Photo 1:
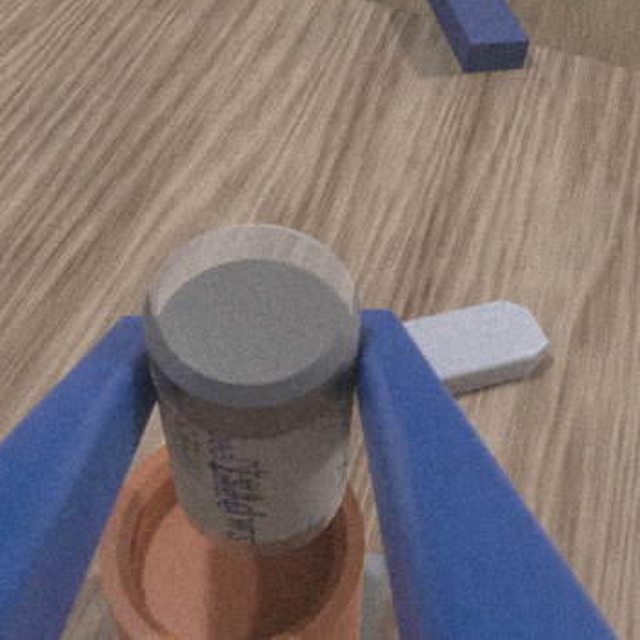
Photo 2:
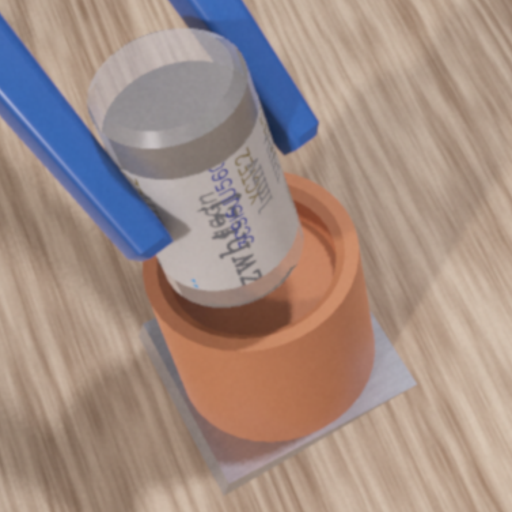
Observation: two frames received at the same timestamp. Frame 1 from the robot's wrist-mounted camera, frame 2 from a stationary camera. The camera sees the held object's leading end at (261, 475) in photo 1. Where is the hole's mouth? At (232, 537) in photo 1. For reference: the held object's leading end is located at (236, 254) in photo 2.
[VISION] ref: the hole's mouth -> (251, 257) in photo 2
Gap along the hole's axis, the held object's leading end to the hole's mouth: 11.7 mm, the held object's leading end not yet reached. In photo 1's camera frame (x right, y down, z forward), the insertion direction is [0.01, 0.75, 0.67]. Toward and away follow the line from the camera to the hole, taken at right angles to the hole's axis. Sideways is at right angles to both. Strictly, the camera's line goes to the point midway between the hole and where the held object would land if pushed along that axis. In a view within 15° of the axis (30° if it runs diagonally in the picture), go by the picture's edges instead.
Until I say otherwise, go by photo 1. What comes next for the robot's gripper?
Tilt the held object's back end 6° away from the camera, pivoting on its leading end. Move the held object 0.56 cm left and 0.38 cm toward the camera. Then slide it straight in.

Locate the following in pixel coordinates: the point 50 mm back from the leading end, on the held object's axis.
(251, 306)

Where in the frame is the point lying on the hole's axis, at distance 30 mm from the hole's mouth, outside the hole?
(221, 437)

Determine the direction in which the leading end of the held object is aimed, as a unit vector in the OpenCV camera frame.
[-0.01, 0.67, 0.74]

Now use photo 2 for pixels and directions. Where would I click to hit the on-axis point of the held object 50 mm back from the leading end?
(166, 83)

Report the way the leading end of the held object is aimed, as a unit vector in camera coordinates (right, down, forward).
[0.06, 0.60, 0.80]

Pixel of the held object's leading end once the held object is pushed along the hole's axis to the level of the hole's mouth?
(245, 285)

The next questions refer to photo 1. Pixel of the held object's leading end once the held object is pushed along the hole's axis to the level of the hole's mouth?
(263, 512)

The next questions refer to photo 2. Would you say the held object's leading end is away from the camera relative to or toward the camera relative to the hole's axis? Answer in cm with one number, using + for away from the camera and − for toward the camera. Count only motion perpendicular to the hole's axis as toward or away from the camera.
-0.62
